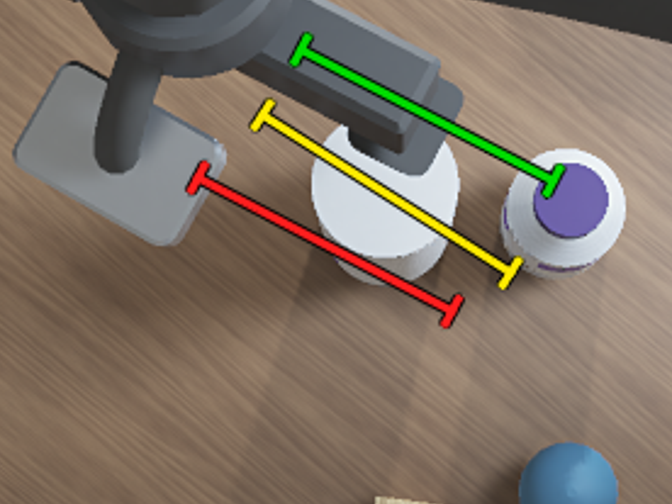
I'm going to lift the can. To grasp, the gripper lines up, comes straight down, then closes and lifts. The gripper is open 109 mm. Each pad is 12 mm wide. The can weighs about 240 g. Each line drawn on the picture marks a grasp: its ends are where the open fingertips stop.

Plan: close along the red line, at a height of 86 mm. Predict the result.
A finger catches its edge, and pushes it aside.
